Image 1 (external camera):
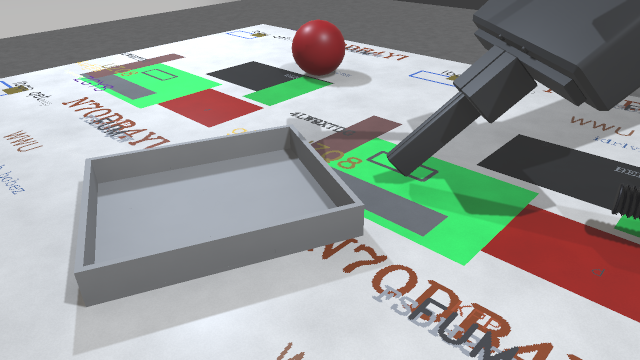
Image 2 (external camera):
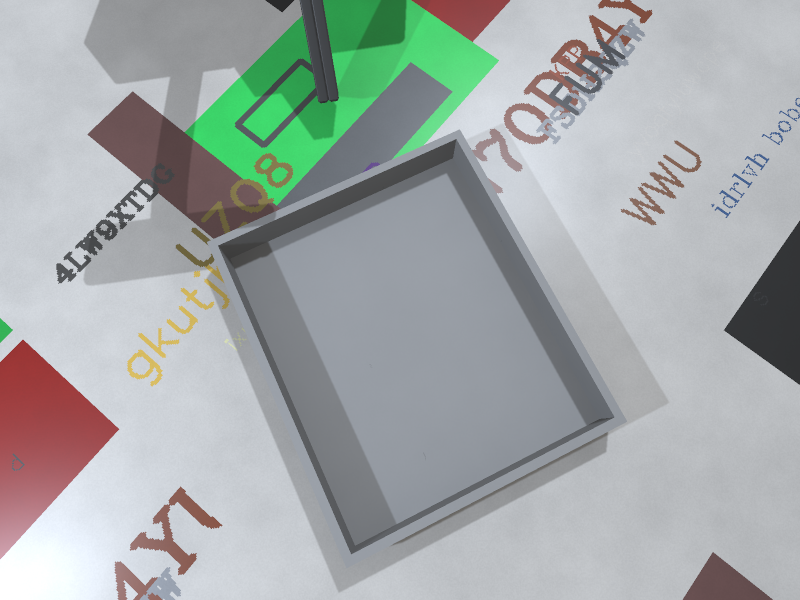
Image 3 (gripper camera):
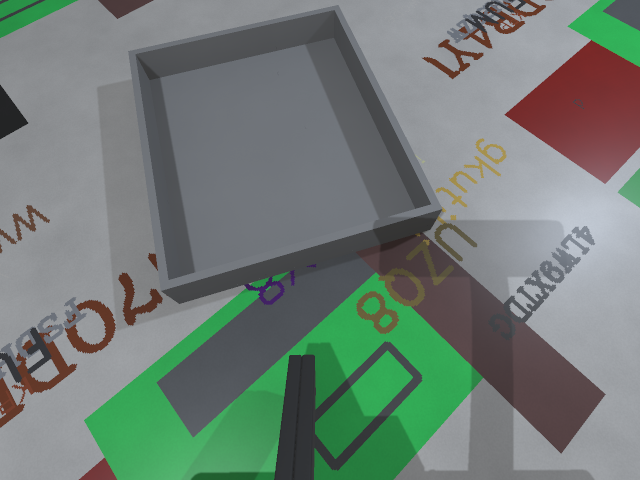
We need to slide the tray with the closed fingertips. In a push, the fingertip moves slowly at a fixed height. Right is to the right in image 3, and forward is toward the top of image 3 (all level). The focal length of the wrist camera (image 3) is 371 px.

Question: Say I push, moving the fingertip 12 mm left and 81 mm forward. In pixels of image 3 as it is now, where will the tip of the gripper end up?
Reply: (283, 205)

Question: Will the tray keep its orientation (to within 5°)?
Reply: Yes.

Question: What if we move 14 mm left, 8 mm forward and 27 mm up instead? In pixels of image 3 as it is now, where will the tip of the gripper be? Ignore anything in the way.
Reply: (260, 342)

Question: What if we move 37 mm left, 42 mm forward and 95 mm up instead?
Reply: (127, 151)

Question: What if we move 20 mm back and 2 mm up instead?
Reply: (301, 425)

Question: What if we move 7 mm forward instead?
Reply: (303, 355)

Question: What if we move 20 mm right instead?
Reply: (349, 371)
